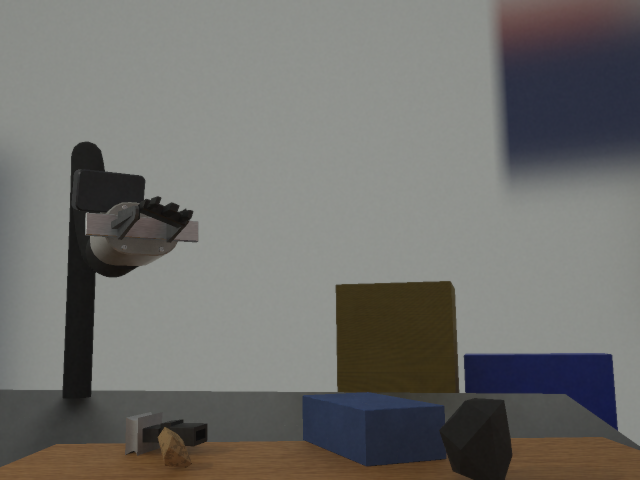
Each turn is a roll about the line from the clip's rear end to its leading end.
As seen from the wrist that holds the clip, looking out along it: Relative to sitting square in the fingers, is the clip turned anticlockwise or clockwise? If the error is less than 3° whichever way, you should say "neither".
anticlockwise
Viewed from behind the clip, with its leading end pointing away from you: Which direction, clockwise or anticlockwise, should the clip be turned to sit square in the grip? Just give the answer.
clockwise
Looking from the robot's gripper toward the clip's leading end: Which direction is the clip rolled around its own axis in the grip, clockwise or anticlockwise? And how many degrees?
18° anticlockwise
